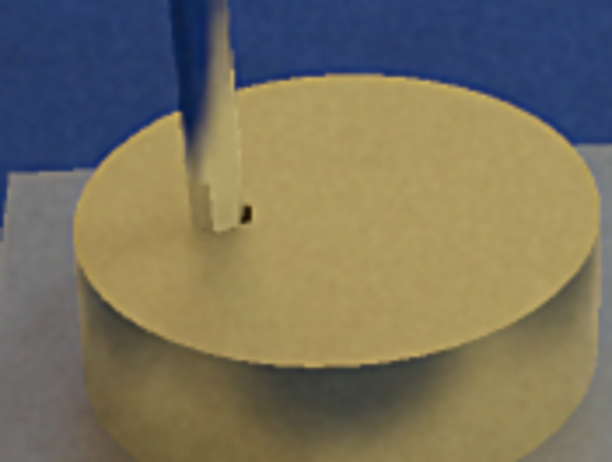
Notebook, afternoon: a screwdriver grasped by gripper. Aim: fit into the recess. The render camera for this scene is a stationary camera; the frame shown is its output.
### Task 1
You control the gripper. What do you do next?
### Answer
Roll the screwdriver 8 degrees counterclockwise, as seen from its tail end. Move the screwdriver 1.3 mm right and 1.8 mm away from the camera. Then guide it straight in.
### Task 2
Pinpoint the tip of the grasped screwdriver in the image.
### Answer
(218,220)
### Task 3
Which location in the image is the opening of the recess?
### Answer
(226,214)
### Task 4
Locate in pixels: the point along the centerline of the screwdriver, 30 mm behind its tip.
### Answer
(203,60)
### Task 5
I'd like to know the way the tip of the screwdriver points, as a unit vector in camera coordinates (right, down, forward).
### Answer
[-0.02, 0.88, 0.47]
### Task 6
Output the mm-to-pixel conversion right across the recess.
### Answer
6.4
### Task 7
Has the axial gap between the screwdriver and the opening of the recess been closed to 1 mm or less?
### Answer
Yes
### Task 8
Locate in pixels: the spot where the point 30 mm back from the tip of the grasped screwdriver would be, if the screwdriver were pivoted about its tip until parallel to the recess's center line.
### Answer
(210,57)
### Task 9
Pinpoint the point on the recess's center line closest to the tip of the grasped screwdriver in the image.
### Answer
(225,213)
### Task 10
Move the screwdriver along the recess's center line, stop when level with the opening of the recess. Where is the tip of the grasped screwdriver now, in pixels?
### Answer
(218,221)
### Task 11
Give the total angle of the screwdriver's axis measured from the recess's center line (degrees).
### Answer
2 degrees
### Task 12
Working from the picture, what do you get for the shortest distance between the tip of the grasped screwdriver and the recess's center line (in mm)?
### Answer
2.2 mm
